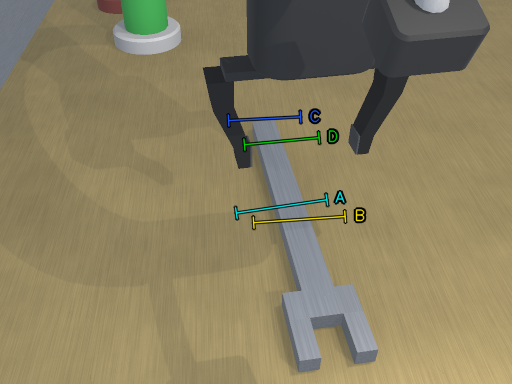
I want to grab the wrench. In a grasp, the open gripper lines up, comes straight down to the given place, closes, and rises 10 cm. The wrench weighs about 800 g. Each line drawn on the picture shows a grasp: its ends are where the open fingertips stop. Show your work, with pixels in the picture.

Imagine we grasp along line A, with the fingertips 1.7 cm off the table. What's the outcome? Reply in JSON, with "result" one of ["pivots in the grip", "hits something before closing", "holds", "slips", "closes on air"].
Open fingertips: [236, 213] and [326, 199]
Way in: clear.
Between the pads: nothing. They close 0.4 cm short of it.
Answer: {"result": "closes on air"}
